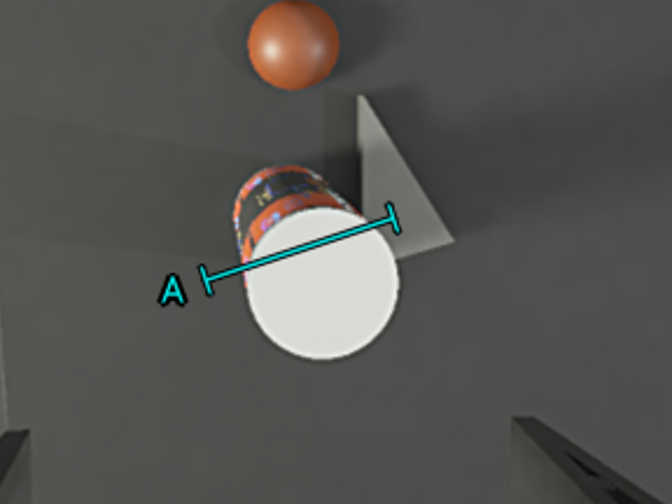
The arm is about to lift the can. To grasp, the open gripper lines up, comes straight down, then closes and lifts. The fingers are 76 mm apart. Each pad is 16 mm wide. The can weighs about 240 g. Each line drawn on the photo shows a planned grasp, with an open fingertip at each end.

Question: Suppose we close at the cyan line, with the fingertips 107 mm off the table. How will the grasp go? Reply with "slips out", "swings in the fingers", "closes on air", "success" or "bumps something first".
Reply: success
